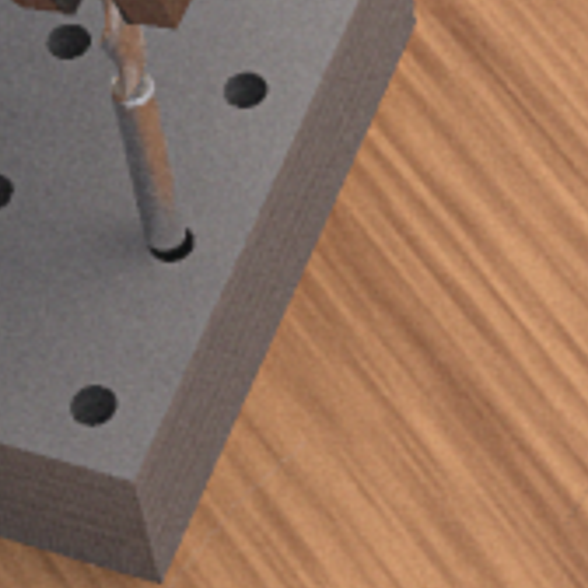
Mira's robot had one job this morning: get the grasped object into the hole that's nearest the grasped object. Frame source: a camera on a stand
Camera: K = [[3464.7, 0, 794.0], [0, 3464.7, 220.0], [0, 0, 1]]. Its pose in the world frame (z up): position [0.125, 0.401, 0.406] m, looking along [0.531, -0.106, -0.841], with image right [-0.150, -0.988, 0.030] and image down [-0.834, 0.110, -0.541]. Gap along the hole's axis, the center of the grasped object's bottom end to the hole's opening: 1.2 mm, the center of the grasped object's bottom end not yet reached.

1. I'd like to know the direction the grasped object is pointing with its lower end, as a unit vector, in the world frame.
[0.00, 0.00, -1.00]
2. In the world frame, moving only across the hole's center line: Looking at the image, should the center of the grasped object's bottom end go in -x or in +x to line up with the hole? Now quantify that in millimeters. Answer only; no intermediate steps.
-x, 0.6 mm
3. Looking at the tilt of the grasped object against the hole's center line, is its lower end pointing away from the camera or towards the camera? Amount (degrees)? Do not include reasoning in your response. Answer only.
0 deg
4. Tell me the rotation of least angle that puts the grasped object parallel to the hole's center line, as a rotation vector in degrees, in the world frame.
[0, 0, 0]
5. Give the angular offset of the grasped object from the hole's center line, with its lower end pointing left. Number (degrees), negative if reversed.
0
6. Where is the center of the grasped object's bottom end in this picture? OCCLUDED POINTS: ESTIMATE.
[165, 234]
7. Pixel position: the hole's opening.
[171, 243]
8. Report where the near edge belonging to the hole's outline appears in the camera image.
[176, 261]
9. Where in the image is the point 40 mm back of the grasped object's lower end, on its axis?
[124, 53]
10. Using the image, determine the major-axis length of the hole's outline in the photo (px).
46 px
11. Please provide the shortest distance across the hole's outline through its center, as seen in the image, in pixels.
38 px
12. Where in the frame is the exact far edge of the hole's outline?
[167, 224]
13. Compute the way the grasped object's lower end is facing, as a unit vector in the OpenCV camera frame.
[-0.03, 0.54, 0.84]
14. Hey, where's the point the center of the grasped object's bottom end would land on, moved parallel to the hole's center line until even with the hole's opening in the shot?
[166, 239]
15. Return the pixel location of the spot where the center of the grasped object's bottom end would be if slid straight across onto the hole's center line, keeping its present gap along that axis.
[170, 238]
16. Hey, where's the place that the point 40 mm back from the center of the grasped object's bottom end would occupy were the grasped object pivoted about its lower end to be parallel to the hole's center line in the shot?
[124, 53]
